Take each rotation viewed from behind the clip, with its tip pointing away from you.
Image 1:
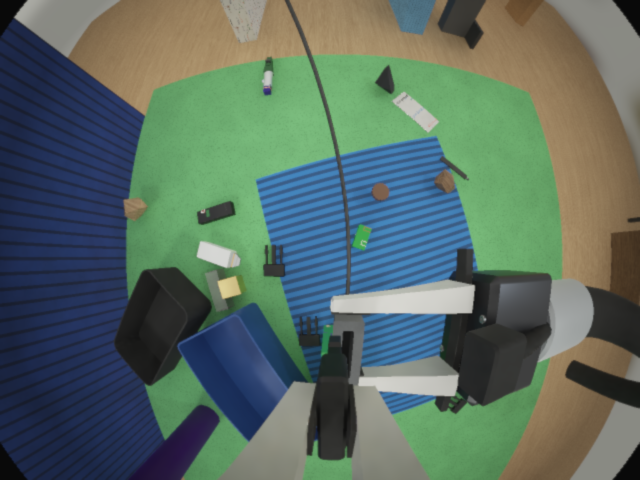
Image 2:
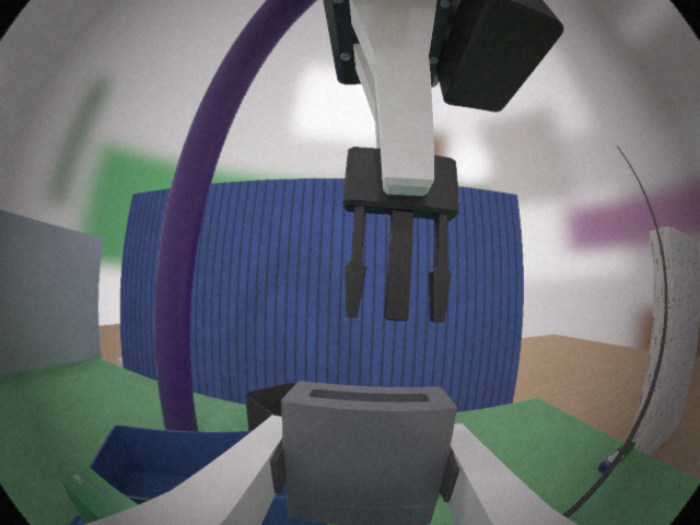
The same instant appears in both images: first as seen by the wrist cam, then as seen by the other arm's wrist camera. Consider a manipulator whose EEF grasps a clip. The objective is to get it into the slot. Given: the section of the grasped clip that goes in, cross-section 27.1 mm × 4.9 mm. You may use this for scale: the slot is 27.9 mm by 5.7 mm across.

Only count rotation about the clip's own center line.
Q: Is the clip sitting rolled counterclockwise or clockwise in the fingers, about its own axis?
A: counterclockwise
